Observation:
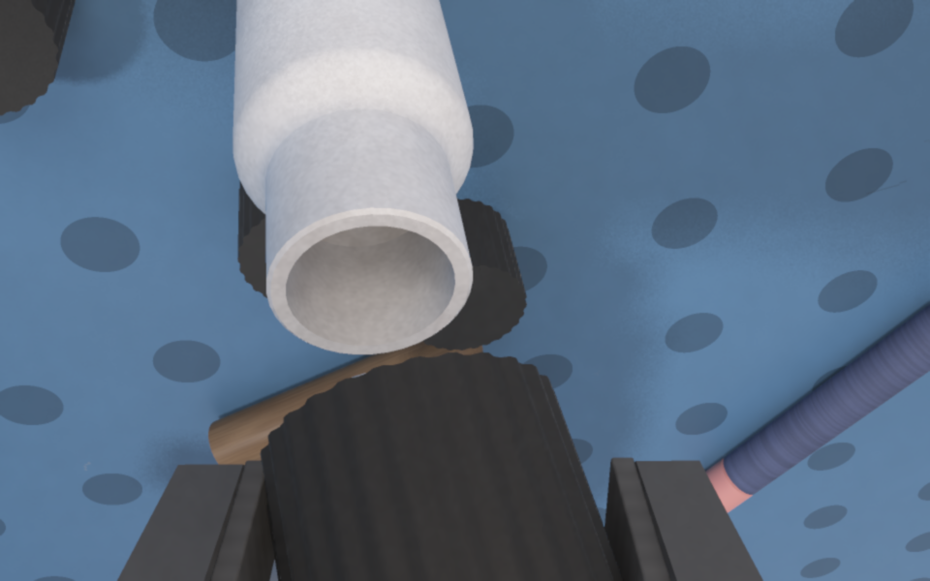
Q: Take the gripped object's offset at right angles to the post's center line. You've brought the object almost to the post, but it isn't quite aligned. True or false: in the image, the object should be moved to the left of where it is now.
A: True

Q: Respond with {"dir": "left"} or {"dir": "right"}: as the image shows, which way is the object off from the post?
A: {"dir": "right"}

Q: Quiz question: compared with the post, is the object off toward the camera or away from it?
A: Away from it

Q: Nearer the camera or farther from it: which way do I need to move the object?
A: Nearer the camera.

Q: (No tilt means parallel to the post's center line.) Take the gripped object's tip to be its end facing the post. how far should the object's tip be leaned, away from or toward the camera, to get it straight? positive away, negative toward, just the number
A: +9°

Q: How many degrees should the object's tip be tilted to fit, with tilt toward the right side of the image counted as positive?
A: 6°

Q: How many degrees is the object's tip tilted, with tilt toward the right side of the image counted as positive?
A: -6°

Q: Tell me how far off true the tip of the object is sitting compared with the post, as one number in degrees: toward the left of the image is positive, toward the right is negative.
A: 6°
